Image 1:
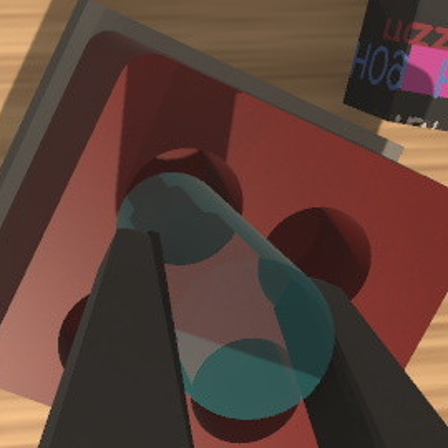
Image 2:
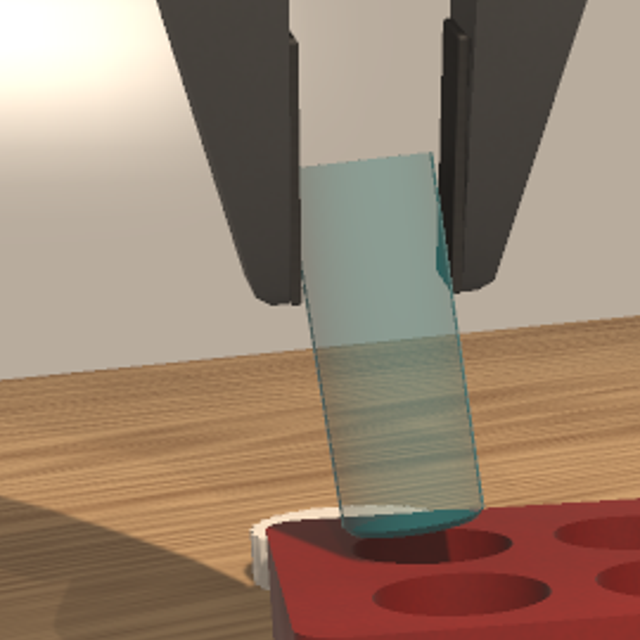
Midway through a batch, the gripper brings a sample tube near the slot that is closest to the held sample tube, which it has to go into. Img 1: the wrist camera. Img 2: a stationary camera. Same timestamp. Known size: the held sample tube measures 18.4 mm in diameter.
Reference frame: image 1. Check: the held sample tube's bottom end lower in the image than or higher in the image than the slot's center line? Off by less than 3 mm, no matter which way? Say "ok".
ok

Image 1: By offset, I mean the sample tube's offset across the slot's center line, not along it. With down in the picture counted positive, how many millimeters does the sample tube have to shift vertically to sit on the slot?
-1.6 mm

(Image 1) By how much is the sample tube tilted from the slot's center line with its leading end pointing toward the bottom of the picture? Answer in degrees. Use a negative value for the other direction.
4

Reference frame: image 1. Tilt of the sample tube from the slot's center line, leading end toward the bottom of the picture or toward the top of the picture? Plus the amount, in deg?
Down, 4 deg

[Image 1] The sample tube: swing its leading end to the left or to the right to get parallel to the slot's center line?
Left

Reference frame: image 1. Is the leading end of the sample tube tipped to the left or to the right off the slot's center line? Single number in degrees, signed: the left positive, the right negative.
-4

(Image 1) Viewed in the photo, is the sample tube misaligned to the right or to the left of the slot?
Left
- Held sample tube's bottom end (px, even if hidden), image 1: [169, 224]
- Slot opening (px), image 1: [184, 207]
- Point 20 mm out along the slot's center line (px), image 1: [221, 251]
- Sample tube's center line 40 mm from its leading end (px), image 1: [236, 318]
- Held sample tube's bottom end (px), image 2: [414, 523]
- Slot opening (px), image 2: [432, 545]
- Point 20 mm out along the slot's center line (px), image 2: [424, 394]
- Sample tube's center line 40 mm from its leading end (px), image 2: [366, 209]
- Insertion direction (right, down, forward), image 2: [0.01, 0.97, 0.26]
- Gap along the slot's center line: 3.8 mm
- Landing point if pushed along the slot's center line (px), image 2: [416, 551]
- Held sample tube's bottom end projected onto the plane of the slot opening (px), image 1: [164, 217]
